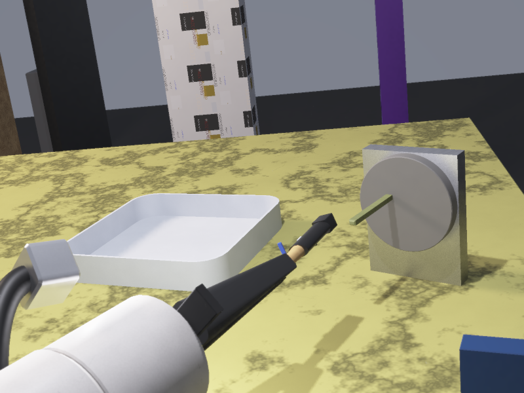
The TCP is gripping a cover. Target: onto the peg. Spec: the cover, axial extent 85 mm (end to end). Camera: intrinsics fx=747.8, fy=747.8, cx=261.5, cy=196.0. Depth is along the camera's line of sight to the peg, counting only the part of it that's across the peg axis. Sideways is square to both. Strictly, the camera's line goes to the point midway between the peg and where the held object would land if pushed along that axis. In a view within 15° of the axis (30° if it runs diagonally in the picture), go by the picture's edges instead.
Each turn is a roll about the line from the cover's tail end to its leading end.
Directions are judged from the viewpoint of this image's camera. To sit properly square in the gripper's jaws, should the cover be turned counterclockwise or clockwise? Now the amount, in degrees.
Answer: Counterclockwise, 27.0°
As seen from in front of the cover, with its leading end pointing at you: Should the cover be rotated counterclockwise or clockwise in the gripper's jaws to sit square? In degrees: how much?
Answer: Clockwise, 27.0°
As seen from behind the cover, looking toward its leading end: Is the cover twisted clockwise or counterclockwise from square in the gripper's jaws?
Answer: Clockwise
